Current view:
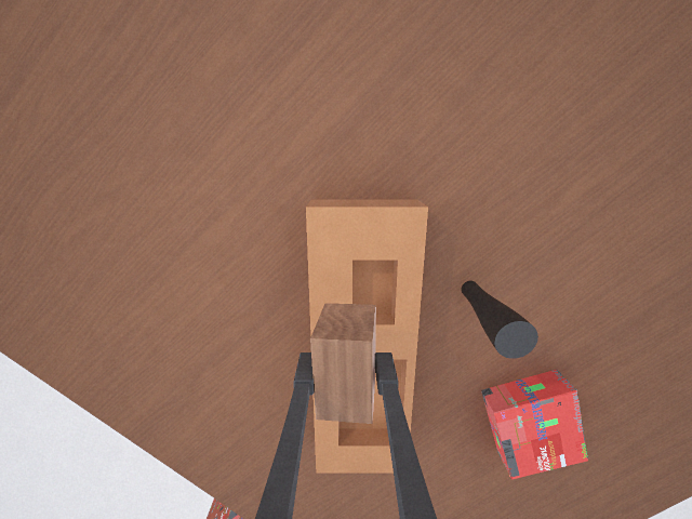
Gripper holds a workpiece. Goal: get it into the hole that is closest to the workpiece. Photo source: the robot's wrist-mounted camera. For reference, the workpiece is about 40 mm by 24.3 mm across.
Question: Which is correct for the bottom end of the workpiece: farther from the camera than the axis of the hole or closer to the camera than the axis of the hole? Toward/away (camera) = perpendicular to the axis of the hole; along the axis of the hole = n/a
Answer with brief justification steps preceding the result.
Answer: Leading end at (351, 339), hole at (374, 293)
Gap along the axis ≈ 31.6 mm
Pushed straight in, it lands at (350, 310)
Its miss has a component of 14.6 px farther from the camera
Scale that way ≈ 1.55 px/mm
Offset = 14.6 / 1.55 = 9.4 mm
So: Farther
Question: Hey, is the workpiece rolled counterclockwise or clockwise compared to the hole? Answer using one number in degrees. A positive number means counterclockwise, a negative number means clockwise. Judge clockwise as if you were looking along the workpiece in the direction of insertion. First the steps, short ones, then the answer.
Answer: Across its leading end, its midline runs from (328, 338) to (374, 340)
Matched to the hole, that would run from (328, 338) to (374, 341)
So it's rolled about 1° counterclockwise
So: 1
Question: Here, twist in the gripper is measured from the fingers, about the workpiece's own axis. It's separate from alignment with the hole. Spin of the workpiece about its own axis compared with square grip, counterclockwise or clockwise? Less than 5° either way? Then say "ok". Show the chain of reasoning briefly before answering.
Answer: Across its leading end, its midline runs from (328, 338) to (374, 340)
Square in the fingers, that would run from (328, 338) to (374, 341)
So it's rolled about 1° counterclockwise
So: ok
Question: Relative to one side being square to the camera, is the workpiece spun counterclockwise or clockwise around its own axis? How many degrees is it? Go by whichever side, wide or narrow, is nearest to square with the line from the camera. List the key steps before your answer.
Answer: Across its leading end, its midline runs from (328, 338) to (374, 340)
Square to the camera, that would run from (328, 334) to (374, 344)
So it's rolled about 11° counterclockwise
So: Counterclockwise, 11°
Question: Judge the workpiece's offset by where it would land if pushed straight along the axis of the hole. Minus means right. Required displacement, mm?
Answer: -15.1 mm
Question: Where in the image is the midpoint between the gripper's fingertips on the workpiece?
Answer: (346, 358)
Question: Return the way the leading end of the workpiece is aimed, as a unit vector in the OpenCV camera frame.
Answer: [0.12, -0.31, 0.94]
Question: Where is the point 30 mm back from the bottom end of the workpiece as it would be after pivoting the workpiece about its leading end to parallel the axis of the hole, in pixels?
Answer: (352, 379)
